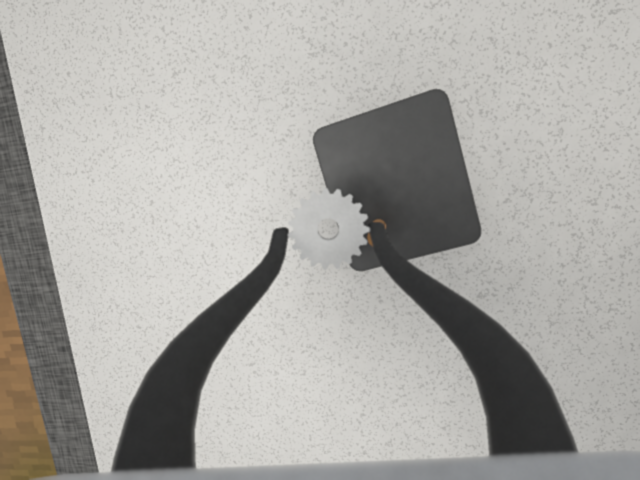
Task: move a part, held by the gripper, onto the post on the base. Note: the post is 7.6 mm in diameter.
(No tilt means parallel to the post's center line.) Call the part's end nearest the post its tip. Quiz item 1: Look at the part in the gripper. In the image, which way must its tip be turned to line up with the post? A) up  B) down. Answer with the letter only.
A
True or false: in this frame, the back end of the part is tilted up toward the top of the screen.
True
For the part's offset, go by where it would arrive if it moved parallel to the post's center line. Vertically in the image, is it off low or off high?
High
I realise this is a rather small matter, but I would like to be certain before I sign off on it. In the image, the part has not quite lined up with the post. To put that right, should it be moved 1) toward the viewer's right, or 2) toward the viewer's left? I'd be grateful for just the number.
1
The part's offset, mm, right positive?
-19 mm
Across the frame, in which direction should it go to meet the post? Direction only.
right
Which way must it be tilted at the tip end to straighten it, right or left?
right
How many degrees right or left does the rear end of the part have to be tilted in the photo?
9° left.
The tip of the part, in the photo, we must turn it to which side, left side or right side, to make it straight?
right
